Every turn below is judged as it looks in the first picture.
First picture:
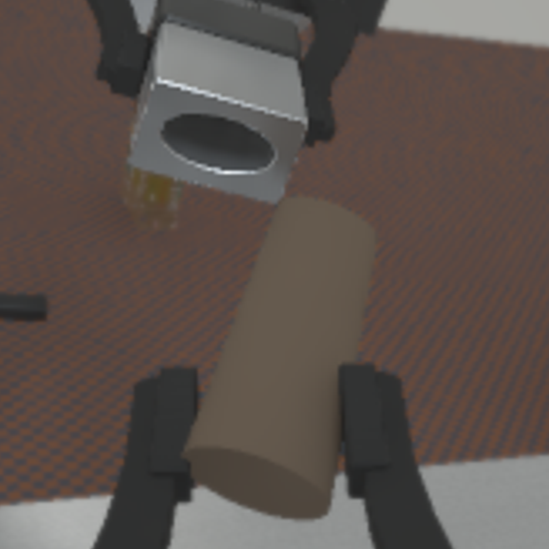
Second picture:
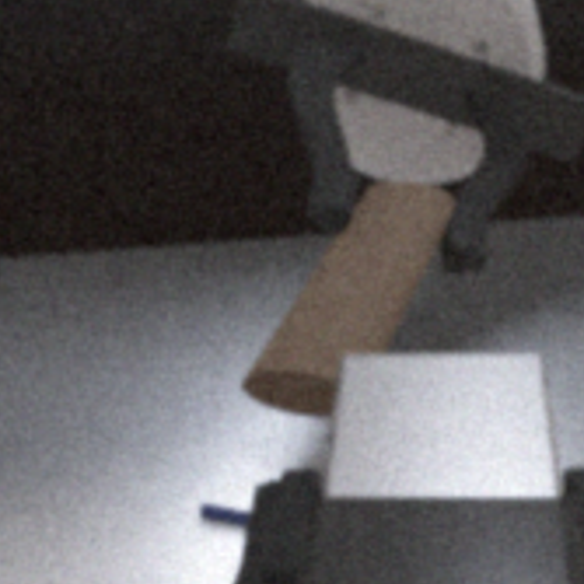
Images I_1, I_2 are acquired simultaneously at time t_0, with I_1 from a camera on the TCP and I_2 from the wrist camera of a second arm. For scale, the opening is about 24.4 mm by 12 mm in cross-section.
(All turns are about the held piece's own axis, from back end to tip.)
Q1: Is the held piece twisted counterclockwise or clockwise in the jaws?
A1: Clockwise
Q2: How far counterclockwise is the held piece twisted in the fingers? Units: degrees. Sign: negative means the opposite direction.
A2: -19.1
